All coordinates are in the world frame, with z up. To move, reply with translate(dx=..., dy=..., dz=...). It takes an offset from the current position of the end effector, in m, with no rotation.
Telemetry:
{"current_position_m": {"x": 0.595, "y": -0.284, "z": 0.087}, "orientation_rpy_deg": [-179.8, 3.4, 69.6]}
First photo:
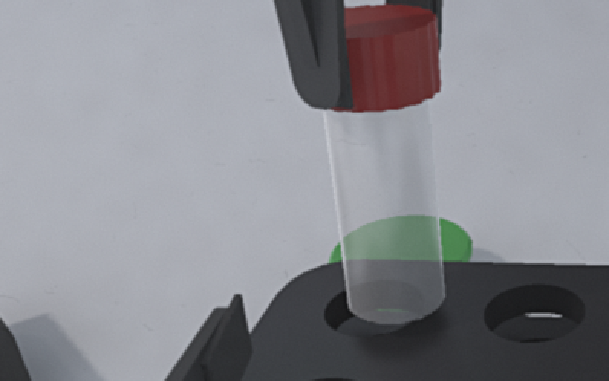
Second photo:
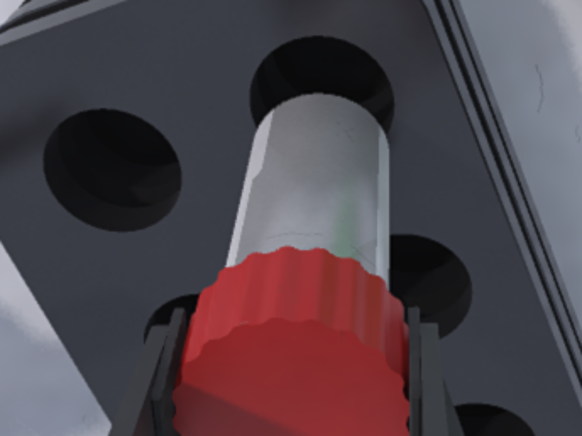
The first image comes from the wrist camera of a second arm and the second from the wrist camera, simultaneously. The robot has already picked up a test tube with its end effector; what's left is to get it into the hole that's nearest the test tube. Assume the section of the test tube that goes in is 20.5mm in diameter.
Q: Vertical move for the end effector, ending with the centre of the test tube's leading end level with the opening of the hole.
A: translate(dx=0.000, dy=0.000, dz=-0.003)
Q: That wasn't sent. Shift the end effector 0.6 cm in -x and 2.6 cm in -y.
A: translate(dx=-0.006, dy=-0.026, dz=0.000)
